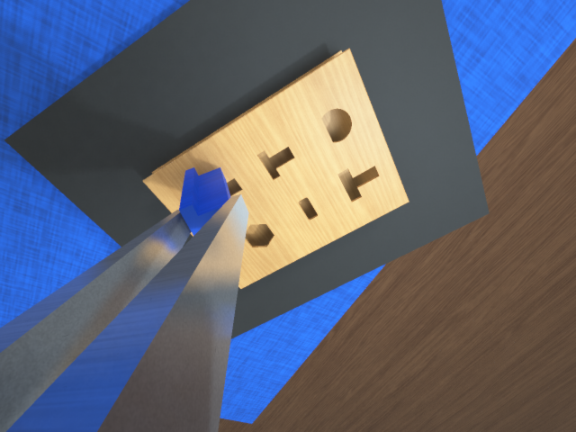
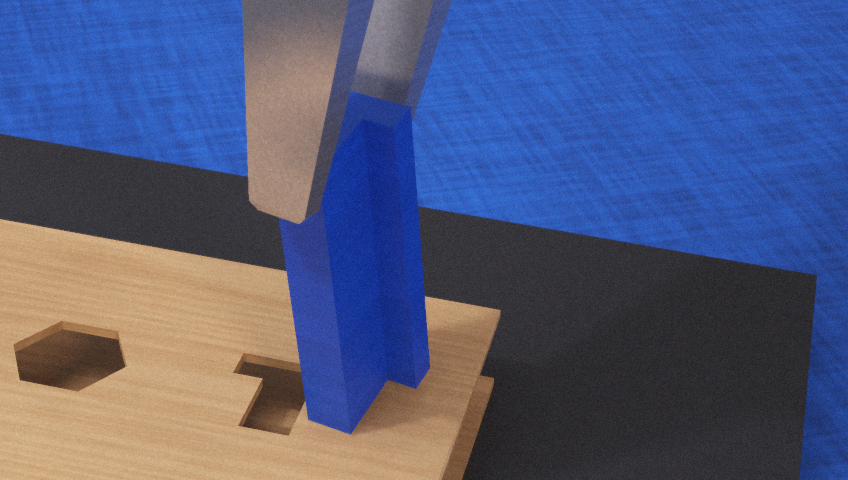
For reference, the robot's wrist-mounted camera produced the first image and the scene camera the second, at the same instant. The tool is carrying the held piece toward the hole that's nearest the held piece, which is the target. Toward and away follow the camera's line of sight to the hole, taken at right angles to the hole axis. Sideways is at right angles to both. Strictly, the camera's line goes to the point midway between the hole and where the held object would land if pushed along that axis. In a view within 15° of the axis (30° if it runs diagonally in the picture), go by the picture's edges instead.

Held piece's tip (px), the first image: (208, 179)
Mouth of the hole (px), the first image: (225, 191)
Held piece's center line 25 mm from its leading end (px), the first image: (209, 193)
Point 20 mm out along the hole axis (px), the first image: (221, 205)
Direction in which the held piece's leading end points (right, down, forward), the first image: [-0.28, -0.42, 0.86]
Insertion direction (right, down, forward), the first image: [-0.09, -0.46, 0.88]
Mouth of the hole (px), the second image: (280, 396)
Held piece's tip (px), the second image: (355, 388)
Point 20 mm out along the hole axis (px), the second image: (282, 299)
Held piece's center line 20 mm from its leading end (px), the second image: (346, 304)
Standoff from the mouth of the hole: 2 mm
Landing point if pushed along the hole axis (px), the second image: (355, 398)
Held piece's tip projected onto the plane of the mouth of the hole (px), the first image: (208, 178)

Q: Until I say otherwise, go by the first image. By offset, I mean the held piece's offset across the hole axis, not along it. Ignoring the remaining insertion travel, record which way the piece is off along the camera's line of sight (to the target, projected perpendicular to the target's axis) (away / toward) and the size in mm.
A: Toward, 4 mm

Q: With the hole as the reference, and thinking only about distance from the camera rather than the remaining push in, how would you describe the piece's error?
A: Closer to the camera than the target

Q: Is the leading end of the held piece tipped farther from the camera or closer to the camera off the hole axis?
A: Farther

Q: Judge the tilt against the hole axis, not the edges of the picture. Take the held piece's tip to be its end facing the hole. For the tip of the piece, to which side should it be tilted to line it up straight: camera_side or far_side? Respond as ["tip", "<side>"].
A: ["tip", "camera_side"]

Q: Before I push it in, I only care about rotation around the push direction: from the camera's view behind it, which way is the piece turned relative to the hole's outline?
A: Clockwise

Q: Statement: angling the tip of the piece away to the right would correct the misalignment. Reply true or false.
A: true

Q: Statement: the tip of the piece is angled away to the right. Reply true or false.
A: false

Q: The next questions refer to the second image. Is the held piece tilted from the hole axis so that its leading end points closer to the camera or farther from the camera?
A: Farther

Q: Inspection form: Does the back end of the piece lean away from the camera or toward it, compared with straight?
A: The back end leans 9° toward the camera.
